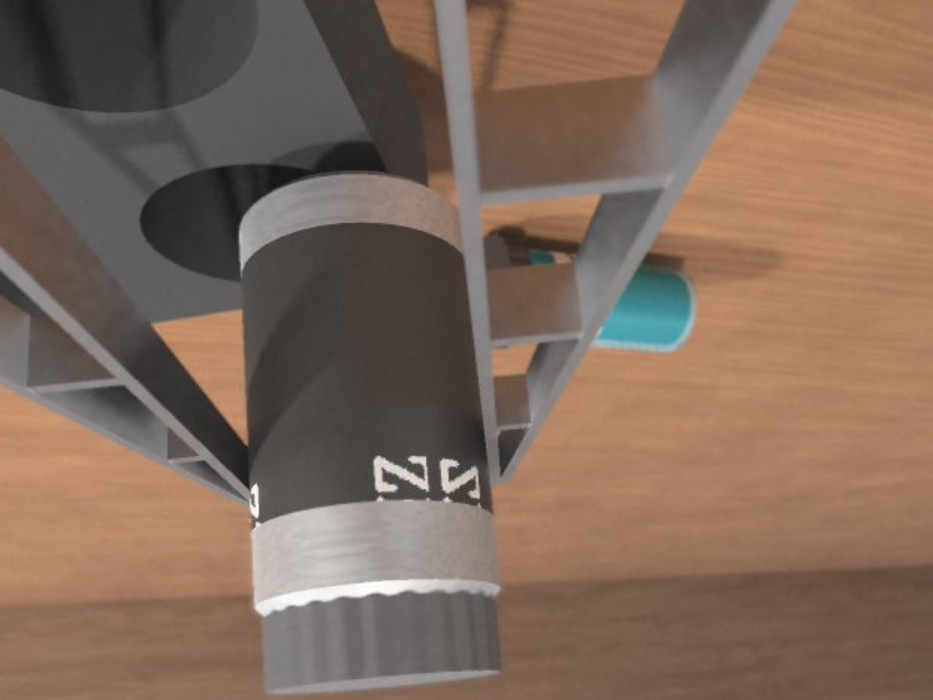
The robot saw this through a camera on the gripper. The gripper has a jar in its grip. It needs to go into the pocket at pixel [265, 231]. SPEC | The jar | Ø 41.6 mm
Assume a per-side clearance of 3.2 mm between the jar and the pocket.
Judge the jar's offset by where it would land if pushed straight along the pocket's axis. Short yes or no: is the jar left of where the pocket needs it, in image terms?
No
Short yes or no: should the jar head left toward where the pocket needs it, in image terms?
Yes
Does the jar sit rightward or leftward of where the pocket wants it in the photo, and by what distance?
Rightward, 16.8 mm
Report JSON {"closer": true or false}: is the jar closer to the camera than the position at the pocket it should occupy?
{"closer": true}
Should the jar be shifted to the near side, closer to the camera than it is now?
No
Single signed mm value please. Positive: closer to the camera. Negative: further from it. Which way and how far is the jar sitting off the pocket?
16.1
